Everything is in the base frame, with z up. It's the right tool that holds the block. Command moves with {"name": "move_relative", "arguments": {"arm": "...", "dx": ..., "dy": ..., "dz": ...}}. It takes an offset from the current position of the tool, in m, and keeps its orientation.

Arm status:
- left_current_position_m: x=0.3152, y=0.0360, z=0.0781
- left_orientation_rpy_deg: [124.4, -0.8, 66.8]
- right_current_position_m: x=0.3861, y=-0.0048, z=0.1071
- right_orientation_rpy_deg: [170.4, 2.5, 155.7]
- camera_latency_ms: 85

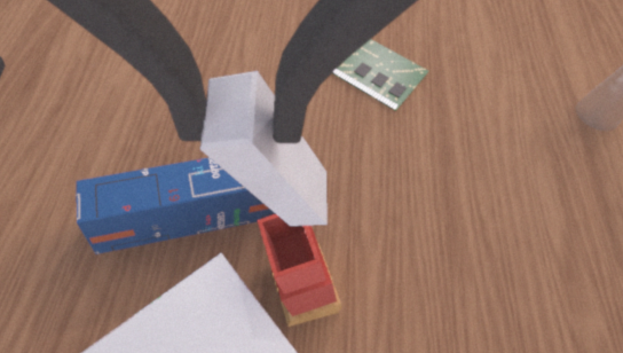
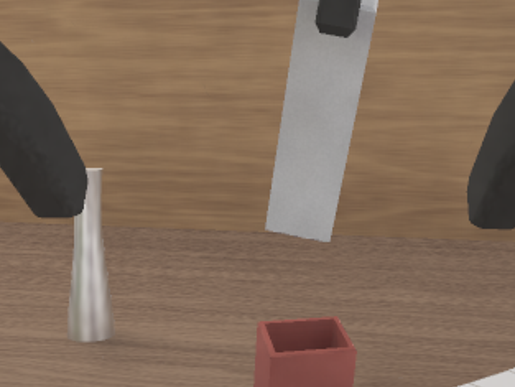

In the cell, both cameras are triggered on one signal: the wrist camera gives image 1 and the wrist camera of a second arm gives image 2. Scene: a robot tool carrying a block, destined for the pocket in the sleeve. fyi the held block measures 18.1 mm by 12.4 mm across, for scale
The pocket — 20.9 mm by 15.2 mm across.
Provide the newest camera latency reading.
85 ms
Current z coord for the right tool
0.1071
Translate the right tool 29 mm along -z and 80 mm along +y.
{"name": "move_relative", "arguments": {"arm": "right", "dx": 0.0000, "dy": 0.0800, "dz": -0.0290}}
